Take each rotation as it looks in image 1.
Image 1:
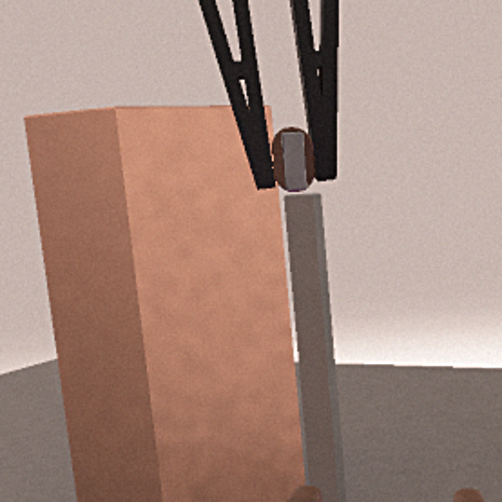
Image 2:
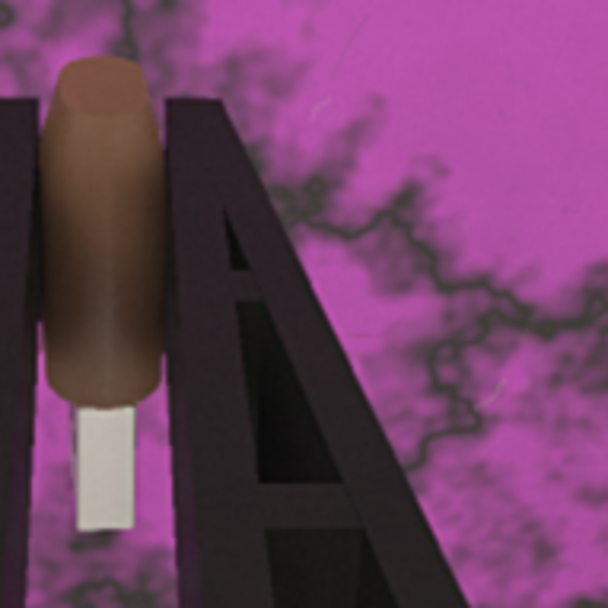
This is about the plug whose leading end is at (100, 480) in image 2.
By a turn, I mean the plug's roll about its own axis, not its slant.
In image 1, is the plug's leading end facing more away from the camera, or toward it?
Toward
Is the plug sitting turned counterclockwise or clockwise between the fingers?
Clockwise
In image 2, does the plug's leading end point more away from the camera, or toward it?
Away
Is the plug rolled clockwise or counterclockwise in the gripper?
Clockwise
